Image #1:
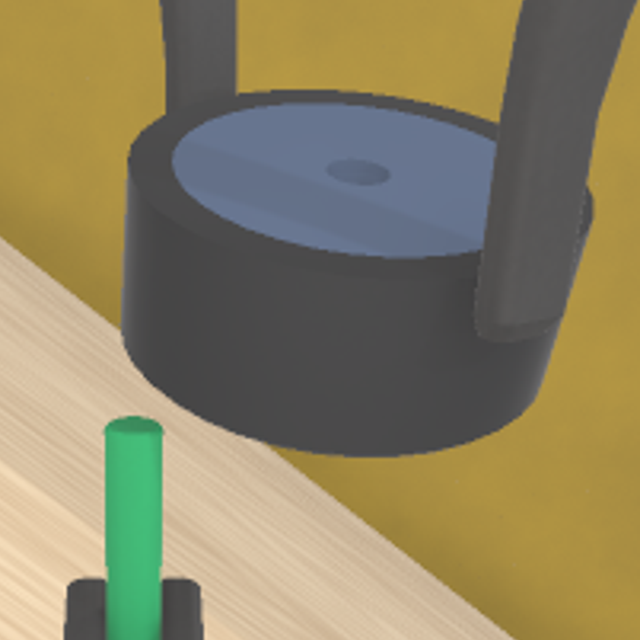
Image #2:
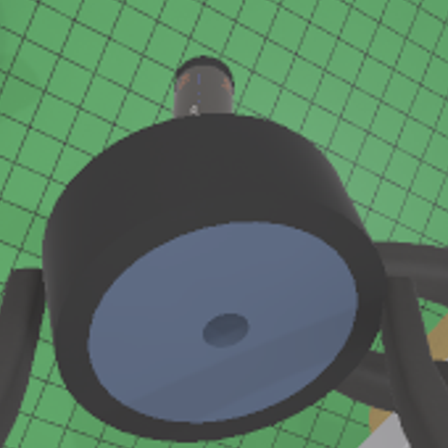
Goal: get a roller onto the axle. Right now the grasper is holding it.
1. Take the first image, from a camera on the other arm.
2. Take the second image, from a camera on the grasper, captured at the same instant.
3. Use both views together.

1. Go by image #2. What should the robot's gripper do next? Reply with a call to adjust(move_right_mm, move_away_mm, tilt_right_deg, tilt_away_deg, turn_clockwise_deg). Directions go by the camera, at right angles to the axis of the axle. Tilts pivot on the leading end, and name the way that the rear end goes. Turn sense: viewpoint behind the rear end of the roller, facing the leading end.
adjust(0.0, 24.0, -13, -4, 0)
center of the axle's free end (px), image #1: x=133, y=424
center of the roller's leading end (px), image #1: x=329, y=341
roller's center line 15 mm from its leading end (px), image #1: x=352, y=206
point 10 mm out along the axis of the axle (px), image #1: x=133, y=327
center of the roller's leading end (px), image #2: x=197, y=243
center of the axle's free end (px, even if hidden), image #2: x=193, y=343
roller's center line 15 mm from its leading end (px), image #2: x=220, y=312
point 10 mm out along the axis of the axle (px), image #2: x=191, y=385
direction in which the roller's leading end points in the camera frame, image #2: [-0.23, -0.66, 0.71]
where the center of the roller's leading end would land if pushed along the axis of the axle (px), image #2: x=198, y=222
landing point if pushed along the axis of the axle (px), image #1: x=325, y=389
